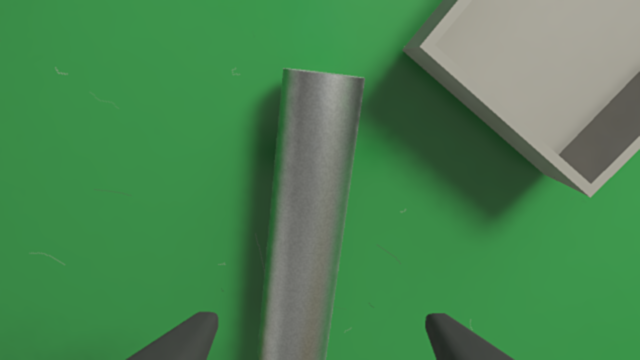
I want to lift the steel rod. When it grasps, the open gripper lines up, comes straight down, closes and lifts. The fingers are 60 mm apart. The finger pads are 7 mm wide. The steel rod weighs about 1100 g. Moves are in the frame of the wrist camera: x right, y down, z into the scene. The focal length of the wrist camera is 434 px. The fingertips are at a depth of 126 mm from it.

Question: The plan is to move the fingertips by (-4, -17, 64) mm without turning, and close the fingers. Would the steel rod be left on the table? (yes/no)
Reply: yes
